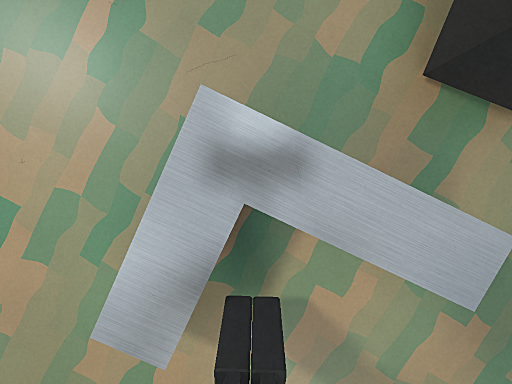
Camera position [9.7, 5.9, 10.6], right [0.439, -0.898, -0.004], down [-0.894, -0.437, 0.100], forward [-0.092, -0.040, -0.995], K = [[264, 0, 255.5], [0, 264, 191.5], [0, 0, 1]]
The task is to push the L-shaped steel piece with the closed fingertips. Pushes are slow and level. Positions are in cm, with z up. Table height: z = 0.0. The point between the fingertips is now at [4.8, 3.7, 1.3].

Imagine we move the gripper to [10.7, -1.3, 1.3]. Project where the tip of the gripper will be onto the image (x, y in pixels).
[451, 229]

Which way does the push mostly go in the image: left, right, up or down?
right

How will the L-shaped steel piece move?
It slides, and turns counterclockwise by about 20° (seen from above).

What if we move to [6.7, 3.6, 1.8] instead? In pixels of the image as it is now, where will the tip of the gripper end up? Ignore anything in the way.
[277, 274]
